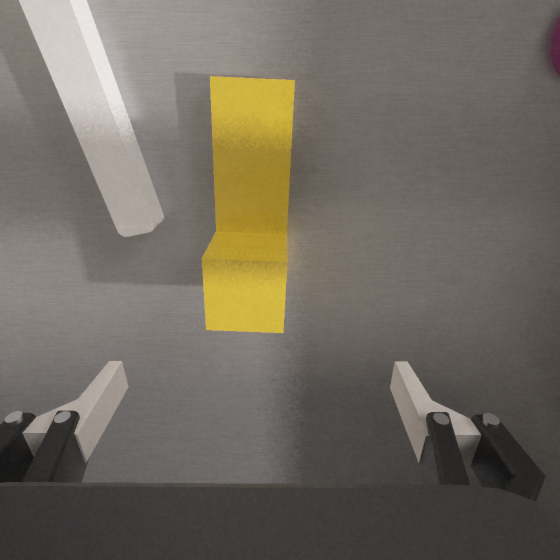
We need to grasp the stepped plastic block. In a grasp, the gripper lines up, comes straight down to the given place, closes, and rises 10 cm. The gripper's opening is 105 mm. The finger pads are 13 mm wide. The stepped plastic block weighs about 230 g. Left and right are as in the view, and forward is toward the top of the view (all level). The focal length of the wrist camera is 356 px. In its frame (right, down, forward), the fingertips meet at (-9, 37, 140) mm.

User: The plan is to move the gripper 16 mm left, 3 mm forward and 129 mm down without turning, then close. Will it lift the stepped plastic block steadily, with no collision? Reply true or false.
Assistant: true

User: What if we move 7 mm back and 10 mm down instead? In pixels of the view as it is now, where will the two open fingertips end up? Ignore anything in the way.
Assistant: (138, 371) and (383, 372)

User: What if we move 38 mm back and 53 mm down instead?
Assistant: (174, 362) and (357, 363)

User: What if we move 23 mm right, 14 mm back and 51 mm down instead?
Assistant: (210, 330) and (405, 331)

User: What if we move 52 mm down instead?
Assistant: (164, 306) and (365, 306)

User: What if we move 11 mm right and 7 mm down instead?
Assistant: (158, 362) and (413, 363)

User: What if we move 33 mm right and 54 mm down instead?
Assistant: (228, 305) and (428, 305)

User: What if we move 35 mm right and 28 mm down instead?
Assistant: (224, 333) and (451, 333)
